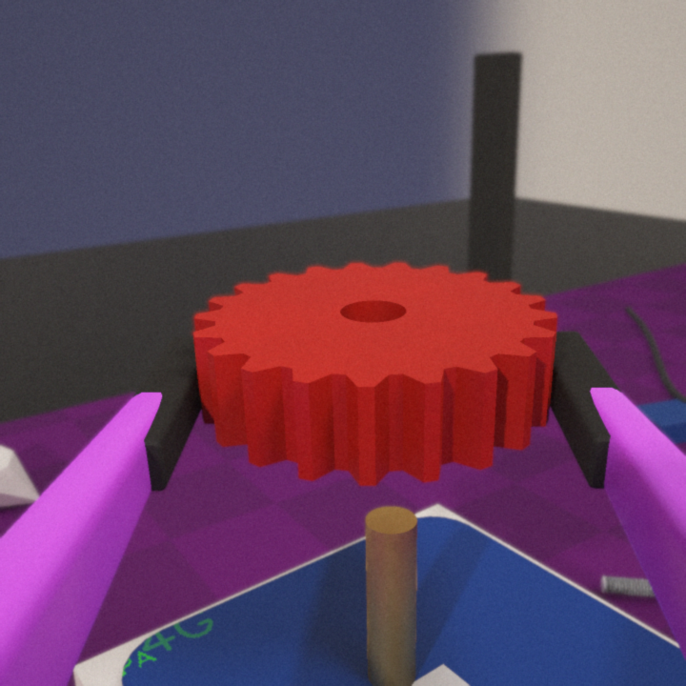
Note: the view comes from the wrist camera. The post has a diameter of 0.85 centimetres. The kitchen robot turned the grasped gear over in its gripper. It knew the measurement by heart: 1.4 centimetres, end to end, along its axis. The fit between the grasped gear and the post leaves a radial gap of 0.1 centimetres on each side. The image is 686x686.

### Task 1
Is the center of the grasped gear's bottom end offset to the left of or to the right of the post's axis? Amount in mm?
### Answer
Left, 2.6 mm
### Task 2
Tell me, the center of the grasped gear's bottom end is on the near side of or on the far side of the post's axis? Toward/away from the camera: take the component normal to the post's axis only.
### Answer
Far side
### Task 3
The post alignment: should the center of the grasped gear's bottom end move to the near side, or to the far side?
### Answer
Near side
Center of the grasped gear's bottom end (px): (374, 393)
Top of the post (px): (391, 519)
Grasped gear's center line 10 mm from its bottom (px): (373, 336)
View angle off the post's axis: 58°
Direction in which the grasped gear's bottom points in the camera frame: [0.03, 0.93, 0.38]
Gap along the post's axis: 19.5 mm
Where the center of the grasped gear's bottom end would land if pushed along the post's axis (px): (375, 497)
